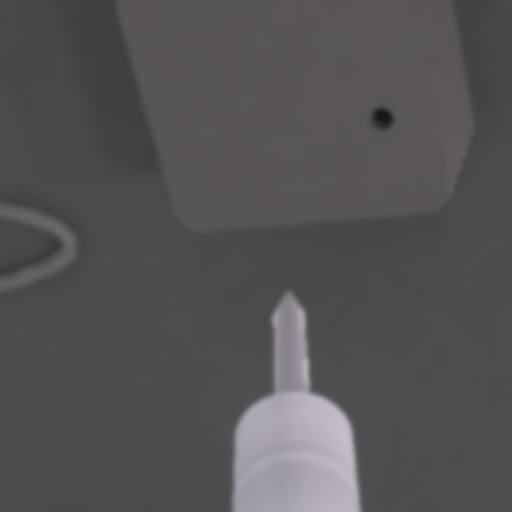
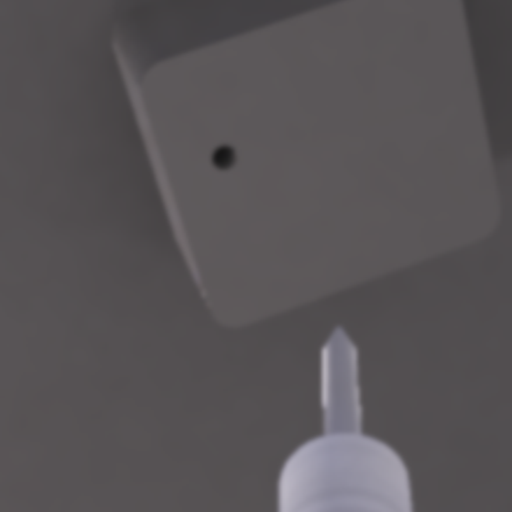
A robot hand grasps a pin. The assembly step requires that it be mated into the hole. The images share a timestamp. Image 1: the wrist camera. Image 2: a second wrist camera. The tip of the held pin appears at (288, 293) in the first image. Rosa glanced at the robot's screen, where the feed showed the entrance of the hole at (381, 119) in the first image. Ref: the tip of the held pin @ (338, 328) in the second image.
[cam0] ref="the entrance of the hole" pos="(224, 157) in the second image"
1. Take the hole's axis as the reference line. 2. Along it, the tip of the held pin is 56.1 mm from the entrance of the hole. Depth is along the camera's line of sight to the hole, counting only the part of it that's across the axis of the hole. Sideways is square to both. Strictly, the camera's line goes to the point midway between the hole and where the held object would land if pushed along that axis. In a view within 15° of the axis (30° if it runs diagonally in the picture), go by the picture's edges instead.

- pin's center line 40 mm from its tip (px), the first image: (295, 501)
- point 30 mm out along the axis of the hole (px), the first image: (339, 198)
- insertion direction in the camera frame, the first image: [0.30, -0.44, 0.84]
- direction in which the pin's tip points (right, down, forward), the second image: [0.02, -0.45, 0.89]
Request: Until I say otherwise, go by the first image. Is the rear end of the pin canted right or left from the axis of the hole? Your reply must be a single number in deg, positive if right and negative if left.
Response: 15
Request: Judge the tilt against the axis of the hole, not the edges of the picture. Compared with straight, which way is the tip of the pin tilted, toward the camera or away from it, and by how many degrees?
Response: Away from the camera, 7°
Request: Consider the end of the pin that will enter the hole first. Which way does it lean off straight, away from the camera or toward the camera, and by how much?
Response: Away from the camera, 7°
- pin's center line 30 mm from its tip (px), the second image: (344, 485)
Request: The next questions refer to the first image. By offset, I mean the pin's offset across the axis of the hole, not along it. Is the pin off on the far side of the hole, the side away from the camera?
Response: Yes
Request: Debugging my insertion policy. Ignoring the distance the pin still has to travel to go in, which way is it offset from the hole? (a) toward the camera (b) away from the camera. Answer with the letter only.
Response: b
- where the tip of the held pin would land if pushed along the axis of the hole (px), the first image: (378, 122)
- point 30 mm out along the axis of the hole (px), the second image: (275, 240)
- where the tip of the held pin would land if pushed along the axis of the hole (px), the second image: (227, 153)
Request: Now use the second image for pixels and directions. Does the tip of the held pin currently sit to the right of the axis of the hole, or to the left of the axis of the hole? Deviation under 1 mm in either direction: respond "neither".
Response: neither
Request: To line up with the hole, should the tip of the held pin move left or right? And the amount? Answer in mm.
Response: 0 mm
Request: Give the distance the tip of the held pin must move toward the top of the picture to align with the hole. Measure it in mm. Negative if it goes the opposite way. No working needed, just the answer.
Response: -1
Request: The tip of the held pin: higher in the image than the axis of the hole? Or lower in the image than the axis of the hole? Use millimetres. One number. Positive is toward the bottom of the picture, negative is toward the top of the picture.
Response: -1
